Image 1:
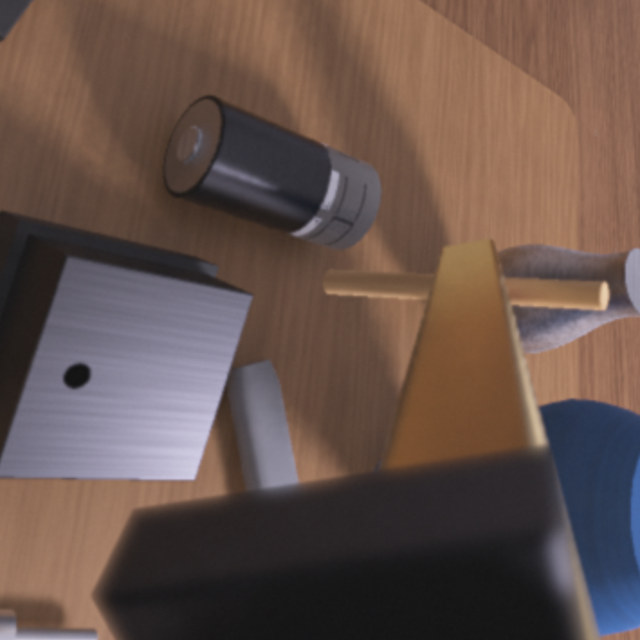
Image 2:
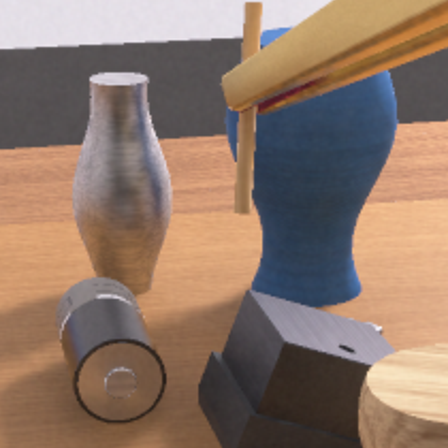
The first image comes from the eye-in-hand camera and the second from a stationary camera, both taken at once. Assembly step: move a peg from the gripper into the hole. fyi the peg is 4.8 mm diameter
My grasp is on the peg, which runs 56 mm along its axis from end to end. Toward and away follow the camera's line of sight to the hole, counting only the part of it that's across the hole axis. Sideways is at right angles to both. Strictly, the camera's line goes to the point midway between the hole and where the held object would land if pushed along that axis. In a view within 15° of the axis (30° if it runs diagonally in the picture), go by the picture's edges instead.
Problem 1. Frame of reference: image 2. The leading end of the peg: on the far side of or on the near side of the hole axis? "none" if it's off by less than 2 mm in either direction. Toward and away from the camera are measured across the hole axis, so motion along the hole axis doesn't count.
far side

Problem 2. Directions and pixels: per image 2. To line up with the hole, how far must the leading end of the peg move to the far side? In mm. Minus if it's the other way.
-20.7

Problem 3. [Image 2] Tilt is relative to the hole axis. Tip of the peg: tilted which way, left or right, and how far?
18° to the right

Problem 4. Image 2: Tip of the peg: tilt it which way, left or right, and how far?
18° to the left

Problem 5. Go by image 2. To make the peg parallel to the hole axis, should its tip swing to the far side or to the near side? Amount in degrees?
far side, 10°

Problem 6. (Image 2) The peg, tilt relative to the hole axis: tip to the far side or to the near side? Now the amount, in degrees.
near side, 10°

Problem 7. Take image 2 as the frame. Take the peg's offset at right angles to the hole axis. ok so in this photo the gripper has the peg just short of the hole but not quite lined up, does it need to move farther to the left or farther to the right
farther to the right

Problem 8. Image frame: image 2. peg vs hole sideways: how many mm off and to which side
39.9 mm, left

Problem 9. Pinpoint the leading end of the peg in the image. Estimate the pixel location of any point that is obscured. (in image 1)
(329, 281)

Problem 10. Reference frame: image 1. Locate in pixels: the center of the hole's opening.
(77, 375)

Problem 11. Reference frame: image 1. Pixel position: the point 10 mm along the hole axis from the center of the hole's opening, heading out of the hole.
(98, 393)

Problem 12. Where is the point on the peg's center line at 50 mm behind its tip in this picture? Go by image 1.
(570, 294)

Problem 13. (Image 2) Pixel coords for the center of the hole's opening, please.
(347, 349)

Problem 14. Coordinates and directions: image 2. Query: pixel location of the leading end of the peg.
(242, 214)

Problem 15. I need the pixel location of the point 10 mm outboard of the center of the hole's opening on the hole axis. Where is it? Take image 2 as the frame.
(361, 315)

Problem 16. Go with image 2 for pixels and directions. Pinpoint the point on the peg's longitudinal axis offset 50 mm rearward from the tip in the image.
(252, 25)

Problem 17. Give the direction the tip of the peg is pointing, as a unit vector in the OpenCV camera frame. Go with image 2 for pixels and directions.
[-0.05, 0.98, 0.17]

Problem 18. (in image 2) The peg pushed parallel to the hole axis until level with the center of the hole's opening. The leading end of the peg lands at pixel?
(218, 277)

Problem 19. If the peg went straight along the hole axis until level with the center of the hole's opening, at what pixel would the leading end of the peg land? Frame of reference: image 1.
(278, 262)
